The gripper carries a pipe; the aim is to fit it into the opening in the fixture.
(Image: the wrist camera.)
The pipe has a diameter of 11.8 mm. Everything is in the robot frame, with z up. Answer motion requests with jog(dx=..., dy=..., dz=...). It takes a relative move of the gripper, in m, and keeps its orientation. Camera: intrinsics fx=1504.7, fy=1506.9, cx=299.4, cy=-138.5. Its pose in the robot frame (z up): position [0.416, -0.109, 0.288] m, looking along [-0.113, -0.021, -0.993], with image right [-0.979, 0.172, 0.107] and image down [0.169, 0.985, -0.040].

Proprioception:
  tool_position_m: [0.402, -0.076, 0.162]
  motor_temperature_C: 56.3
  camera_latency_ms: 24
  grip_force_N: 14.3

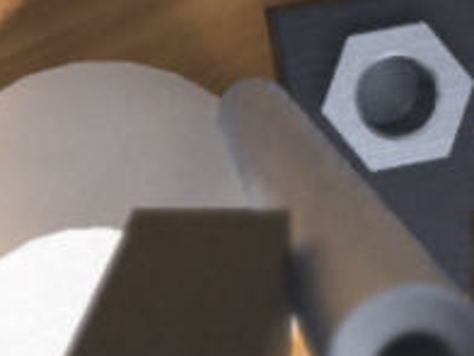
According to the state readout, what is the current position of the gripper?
[0.402, -0.076, 0.162]
